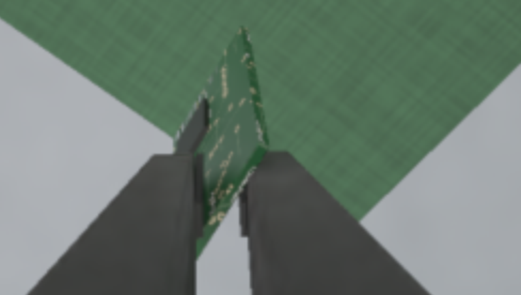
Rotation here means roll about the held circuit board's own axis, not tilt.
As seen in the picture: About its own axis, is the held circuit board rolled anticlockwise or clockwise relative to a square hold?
clockwise
